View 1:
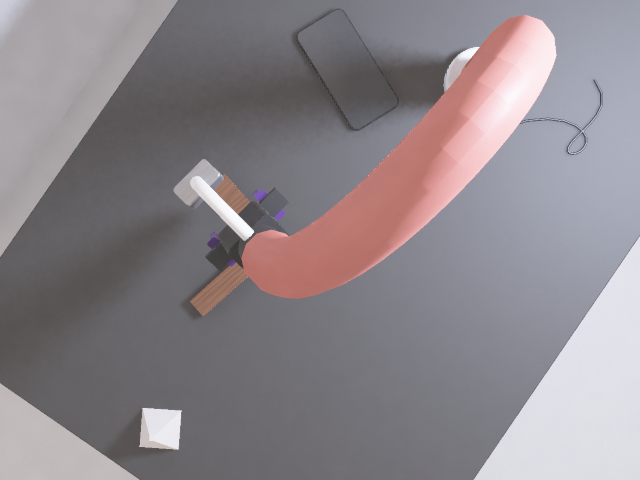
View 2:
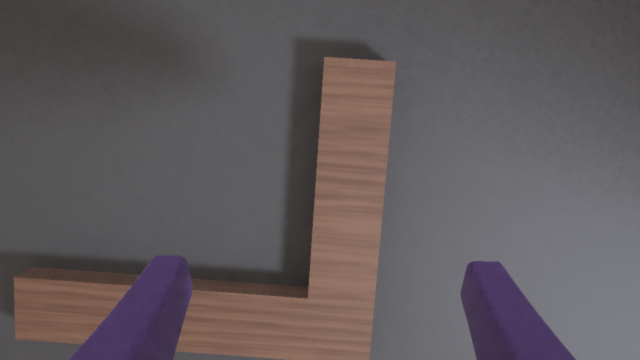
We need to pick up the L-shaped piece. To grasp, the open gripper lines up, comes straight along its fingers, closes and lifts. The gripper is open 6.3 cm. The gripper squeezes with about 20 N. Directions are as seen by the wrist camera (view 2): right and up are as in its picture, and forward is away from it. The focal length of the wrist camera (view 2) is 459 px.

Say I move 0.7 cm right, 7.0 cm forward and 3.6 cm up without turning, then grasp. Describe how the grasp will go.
It's held firmly, and lifts cleanly.
